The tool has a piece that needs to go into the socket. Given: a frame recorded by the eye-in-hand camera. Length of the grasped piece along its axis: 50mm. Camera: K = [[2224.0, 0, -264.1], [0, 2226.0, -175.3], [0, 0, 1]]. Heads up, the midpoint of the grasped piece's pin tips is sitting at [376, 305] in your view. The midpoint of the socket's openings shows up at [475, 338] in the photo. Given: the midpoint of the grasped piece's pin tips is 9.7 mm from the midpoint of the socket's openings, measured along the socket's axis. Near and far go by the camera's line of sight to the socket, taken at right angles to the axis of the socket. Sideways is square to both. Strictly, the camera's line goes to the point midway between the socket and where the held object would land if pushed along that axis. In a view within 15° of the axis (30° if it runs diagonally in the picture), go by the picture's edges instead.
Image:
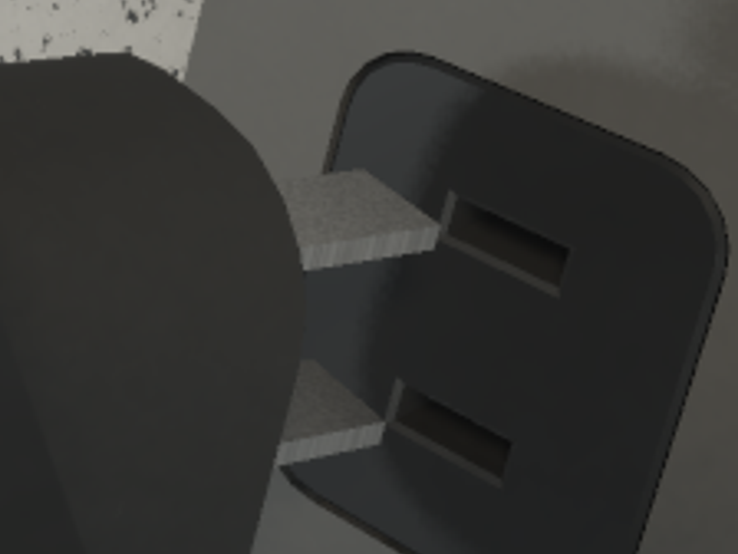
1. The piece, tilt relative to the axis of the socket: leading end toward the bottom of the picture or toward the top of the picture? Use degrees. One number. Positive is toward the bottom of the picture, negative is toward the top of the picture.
9
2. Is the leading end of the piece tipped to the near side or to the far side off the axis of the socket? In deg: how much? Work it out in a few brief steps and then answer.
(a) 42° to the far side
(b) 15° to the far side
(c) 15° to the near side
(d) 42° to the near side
If it were straight, the piece would be seen about 33° from end-on
It's seen about 48° from end-on
Its rear end leans 48 - 33 = 15° to the far side, so its leading end points to the near side
Answer: c
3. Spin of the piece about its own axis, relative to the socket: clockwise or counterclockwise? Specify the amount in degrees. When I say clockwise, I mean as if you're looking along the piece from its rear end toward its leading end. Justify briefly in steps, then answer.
Across its leading end, its midline runs from [347, 410] to [406, 195]
Matched to the socket, that would run from [351, 414] to [402, 193]
So it's rolled about 3° clockwise
Answer: 3° clockwise
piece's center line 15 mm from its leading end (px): [165, 342]
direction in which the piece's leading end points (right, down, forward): [0.89, -0.03, 0.46]
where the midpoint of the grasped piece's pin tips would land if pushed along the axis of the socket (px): [459, 271]
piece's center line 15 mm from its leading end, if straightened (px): [228, 366]
